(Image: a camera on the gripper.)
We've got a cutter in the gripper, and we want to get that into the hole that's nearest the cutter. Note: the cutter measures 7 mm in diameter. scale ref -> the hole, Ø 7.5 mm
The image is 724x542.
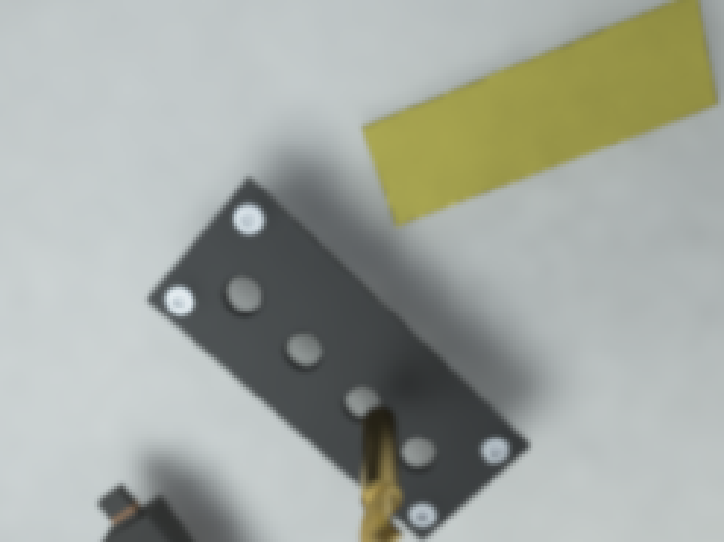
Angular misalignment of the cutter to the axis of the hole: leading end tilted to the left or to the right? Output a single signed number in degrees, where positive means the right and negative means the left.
-3

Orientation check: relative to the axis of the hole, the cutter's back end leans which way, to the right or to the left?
Right

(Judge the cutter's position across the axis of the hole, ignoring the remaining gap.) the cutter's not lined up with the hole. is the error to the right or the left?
to the right

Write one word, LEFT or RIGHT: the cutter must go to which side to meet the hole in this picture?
LEFT
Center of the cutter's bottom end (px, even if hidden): (379, 420)
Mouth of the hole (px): (362, 404)
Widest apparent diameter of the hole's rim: 35 px
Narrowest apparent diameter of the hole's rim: 32 px
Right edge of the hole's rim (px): (379, 407)
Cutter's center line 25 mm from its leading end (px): (380, 472)
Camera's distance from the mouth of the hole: 19.2 cm
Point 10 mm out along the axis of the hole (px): (359, 421)
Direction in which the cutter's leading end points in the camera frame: [0.02, -0.45, 0.89]
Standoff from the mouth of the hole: 9.9 mm
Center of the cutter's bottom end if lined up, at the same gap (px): (359, 421)
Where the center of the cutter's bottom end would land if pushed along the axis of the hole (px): (381, 404)
